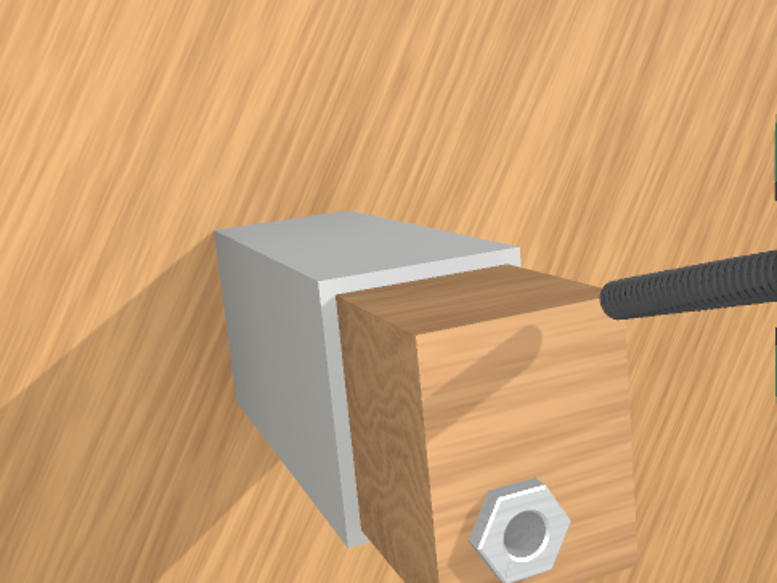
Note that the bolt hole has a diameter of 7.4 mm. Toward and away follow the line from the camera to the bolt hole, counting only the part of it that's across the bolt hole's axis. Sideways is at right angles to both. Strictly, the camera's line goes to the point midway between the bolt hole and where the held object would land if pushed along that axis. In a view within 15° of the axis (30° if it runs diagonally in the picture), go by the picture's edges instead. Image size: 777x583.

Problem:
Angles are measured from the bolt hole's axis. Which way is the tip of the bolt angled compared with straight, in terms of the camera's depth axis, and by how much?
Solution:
Away from the camera, 7.8°

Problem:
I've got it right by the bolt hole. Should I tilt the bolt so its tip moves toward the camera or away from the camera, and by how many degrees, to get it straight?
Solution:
Tip toward the camera, 7.8°

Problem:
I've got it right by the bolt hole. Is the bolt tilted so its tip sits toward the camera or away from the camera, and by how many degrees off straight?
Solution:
Tip away from the camera, 7.8°

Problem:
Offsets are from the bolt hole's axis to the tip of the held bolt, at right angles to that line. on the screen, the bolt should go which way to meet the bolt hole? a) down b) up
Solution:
a

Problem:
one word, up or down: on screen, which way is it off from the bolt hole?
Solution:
up

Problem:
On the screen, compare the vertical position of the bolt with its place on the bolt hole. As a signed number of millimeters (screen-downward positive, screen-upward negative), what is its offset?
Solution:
-37.4 mm

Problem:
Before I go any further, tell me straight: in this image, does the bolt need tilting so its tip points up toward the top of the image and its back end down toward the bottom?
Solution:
Yes
